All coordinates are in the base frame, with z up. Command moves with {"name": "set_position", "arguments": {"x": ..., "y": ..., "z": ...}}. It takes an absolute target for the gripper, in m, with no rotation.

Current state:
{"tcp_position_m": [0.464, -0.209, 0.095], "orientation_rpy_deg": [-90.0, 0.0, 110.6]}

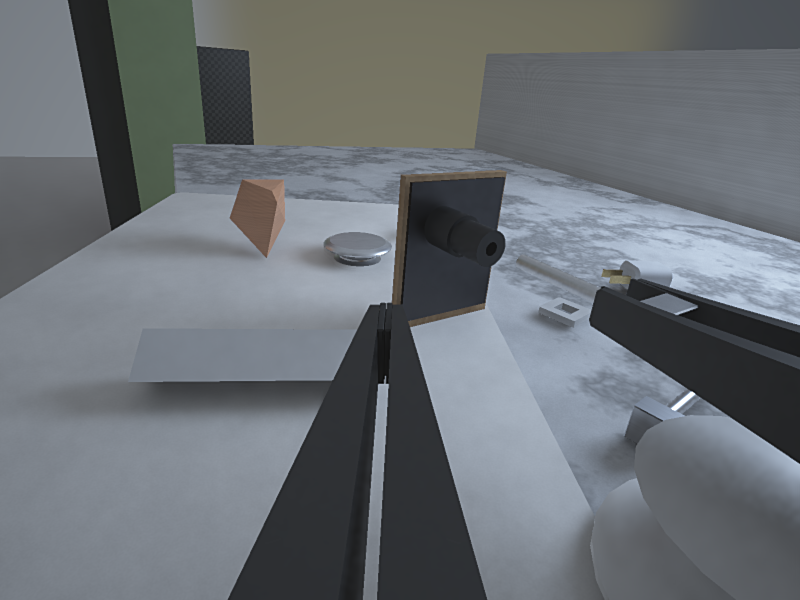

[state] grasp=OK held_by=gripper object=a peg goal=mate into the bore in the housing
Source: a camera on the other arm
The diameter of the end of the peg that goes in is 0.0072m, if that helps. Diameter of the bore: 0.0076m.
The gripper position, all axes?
[0.464, -0.209, 0.095]
